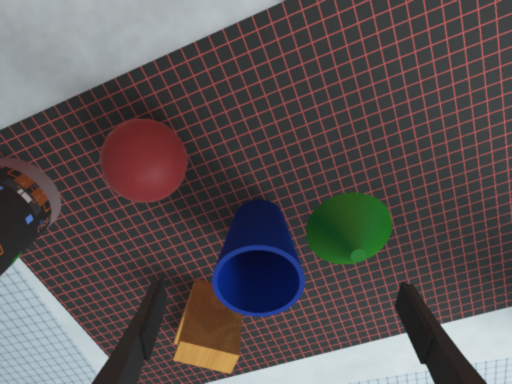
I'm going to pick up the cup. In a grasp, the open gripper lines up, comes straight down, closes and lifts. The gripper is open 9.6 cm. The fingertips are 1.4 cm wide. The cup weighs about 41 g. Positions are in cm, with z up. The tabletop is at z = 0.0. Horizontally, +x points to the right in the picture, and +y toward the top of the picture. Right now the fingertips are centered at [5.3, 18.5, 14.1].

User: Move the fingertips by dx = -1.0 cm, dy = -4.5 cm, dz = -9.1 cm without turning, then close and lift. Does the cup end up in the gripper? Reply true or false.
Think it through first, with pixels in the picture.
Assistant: Open fingertips: [190, 246] and [325, 248]
Their height above the table: 5.0 cm
Way in: clear.
The fingers overlap it by 2.5 cm from their tips.
Width at the pads: 6.0 cm
Once gripped, the pads press on it head-on.
Weight: about 41 g
Center of mass: [258, 247], 1.1 cm horizontally from the middle of where it's gripped
The pads can hold that.
Answer: true

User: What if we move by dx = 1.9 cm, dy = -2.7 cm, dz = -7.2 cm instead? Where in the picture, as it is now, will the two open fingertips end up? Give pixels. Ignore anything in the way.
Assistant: [227, 241] and [379, 243]
